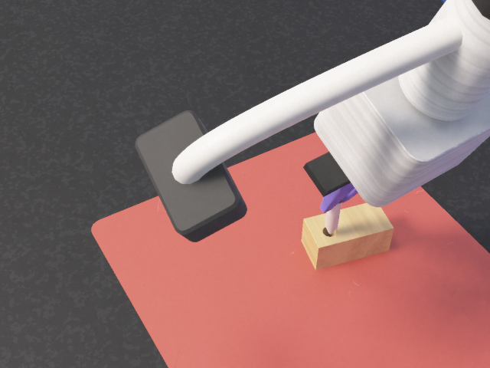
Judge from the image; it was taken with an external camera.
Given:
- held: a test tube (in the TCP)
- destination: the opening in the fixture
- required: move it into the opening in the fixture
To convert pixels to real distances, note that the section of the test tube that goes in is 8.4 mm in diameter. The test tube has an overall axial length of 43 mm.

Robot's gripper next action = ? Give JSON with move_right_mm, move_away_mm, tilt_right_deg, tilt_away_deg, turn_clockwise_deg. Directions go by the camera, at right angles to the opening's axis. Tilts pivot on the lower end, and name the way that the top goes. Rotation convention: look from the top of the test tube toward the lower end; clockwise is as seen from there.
{"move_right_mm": -0.7, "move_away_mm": 2.3, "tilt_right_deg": 0, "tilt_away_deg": 0, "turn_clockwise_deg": 0}
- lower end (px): [330, 232]
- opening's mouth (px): [329, 231]
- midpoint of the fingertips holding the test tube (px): [334, 203]
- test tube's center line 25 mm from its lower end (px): [333, 207]
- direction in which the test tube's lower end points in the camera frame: [-0.01, 0.69, 0.72]
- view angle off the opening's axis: 40°
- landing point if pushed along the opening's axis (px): [330, 234]
